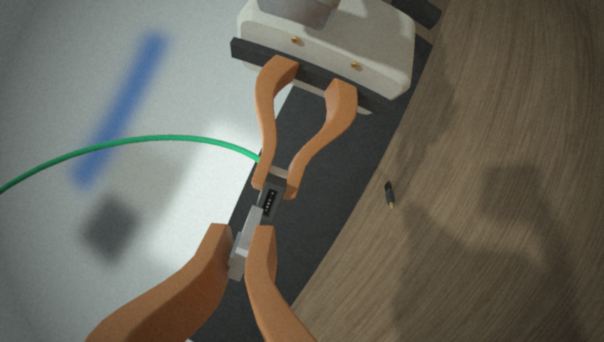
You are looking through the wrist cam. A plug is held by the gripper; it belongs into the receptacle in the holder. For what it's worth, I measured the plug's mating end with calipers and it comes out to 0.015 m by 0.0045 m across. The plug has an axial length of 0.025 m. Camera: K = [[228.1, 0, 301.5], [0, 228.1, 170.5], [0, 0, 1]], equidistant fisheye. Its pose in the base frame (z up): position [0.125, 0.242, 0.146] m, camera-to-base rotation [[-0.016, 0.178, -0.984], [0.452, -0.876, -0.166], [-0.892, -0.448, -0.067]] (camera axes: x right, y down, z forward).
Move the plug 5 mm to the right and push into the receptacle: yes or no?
No. Tilt the plug's tail end 3.2° toward the viewer, pivoting on its tip. Twist it 2.7° anticlockwise, as seen from its tail end. Then make that move, and push it straight in.

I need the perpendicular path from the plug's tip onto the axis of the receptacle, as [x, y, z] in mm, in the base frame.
[-0.5, 0.6, -5.2]

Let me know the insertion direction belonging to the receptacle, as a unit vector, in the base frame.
[-0.98, 0.15, 0.12]

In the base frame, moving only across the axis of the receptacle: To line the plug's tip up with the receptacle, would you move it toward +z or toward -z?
-z

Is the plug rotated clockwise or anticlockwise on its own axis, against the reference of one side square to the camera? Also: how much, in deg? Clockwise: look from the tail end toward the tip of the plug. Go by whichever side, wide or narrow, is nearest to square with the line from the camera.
clockwise, 4.2°

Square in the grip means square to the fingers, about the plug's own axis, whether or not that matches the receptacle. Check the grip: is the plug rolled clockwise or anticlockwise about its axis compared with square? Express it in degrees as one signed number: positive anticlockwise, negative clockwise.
-24.5

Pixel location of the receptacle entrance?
(268, 203)

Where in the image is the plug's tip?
(252, 220)

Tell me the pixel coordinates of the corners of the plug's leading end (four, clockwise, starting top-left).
(252, 204), (263, 208), (251, 234), (242, 231)

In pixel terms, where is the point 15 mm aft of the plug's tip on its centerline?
(244, 245)

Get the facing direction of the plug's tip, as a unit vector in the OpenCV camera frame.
[0.01, -0.41, 0.91]

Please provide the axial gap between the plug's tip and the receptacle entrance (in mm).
18 mm

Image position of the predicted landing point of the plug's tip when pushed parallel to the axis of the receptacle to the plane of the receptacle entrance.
(258, 200)

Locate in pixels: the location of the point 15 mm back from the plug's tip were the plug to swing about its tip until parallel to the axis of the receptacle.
(245, 243)
